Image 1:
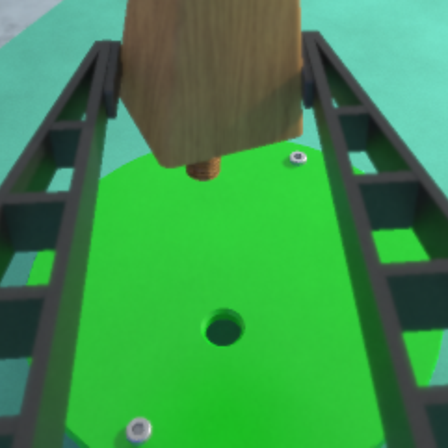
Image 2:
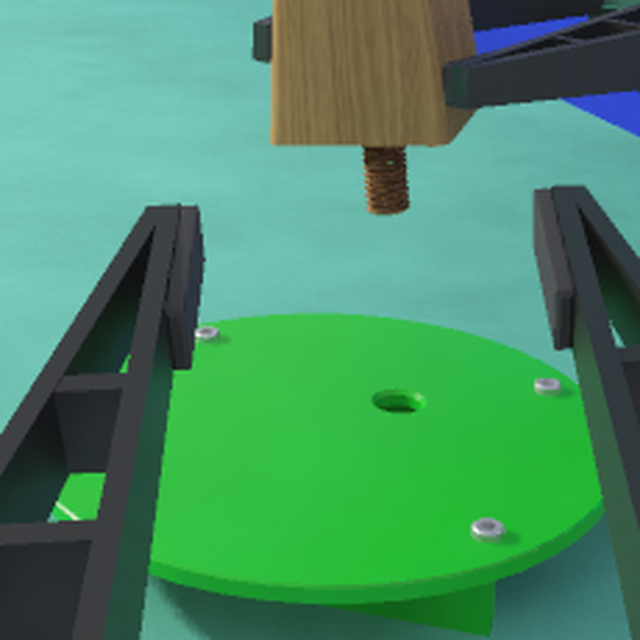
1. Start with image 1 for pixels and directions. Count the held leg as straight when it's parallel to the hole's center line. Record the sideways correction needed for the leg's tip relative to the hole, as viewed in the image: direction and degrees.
Right, 5°
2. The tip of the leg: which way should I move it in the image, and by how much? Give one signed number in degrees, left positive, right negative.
-5°
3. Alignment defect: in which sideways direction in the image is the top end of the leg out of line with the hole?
Right
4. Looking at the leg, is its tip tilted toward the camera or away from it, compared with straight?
toward
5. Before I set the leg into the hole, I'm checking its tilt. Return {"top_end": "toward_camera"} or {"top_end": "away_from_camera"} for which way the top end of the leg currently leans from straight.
{"top_end": "away_from_camera"}
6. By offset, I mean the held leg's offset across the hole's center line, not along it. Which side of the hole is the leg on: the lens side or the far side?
the far side
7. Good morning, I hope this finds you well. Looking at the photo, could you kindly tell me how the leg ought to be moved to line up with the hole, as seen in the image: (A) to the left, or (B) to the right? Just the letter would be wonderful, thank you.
B
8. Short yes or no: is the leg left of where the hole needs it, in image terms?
Yes
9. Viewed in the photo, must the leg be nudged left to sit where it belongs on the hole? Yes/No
No
